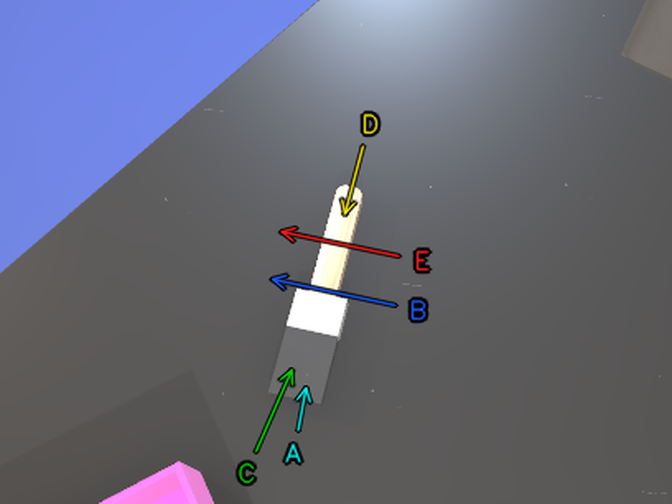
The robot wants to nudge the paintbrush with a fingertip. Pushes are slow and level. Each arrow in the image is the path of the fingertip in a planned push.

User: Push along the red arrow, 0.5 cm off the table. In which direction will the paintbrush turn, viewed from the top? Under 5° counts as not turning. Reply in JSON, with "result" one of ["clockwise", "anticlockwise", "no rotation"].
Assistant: {"result": "anticlockwise"}
